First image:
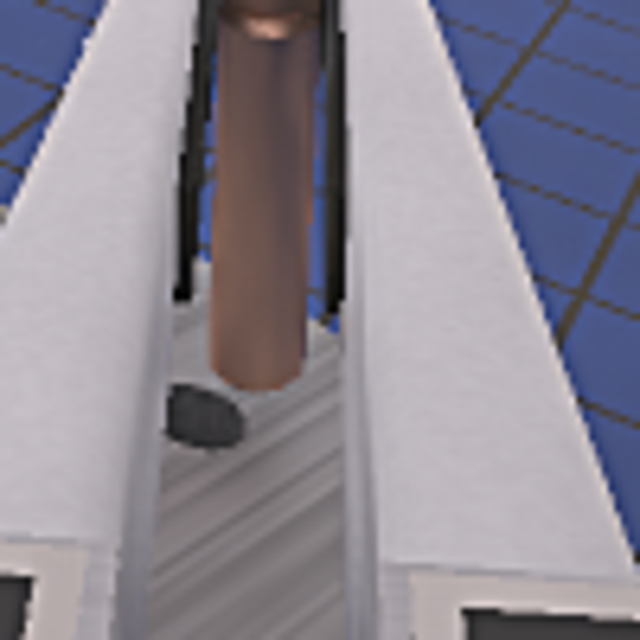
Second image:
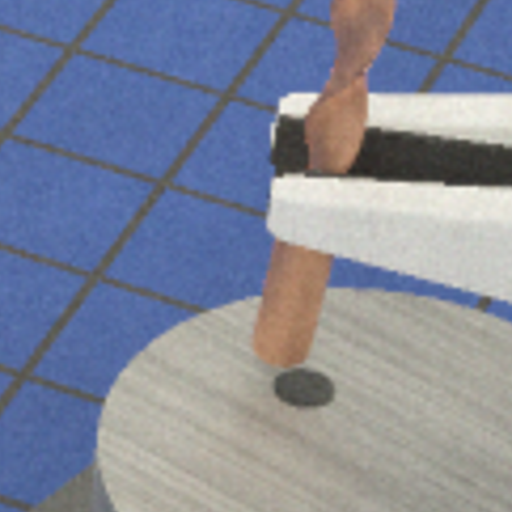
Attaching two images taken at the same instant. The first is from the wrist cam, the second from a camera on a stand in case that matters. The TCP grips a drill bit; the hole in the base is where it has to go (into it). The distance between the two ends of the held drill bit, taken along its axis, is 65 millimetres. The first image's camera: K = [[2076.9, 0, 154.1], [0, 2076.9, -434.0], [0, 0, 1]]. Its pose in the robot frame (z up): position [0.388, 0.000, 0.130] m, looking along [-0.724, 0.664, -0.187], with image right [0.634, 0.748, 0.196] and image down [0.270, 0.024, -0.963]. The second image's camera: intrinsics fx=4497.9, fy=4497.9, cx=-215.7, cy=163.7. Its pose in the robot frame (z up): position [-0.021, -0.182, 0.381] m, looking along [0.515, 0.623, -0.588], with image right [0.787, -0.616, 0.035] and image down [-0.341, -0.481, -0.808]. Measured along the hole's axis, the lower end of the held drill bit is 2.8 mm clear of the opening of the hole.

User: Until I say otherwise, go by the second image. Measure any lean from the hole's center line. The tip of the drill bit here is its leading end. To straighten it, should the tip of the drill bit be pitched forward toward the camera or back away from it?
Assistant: The tip should be pitched forward toward the camera.
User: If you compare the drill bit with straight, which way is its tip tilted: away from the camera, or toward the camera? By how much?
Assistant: Away from the camera, 9 degrees
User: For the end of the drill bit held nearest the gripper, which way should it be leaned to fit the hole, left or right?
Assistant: left
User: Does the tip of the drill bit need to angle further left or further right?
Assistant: Further right
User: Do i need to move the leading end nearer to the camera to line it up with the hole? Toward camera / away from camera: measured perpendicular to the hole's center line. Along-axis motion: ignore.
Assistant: Yes
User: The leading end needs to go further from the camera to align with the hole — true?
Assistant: No
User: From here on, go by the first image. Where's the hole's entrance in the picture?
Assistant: (196, 416)
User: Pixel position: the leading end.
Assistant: (255, 368)
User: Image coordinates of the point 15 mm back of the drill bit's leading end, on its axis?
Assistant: (263, 184)
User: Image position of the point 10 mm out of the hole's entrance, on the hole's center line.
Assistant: (224, 291)
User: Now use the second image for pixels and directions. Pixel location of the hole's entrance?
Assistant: (304, 388)
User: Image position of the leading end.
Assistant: (280, 348)
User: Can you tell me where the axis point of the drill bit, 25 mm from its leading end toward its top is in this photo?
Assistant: (314, 206)
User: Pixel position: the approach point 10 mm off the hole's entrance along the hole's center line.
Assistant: (312, 323)
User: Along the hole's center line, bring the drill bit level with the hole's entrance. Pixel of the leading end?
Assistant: (277, 366)
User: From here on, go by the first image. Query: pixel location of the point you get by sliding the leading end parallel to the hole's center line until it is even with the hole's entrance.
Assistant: (248, 401)
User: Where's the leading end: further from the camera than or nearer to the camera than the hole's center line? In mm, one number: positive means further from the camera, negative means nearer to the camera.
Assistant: 3.6
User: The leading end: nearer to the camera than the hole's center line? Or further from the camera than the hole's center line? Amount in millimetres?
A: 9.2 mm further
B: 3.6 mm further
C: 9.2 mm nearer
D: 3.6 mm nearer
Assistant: B
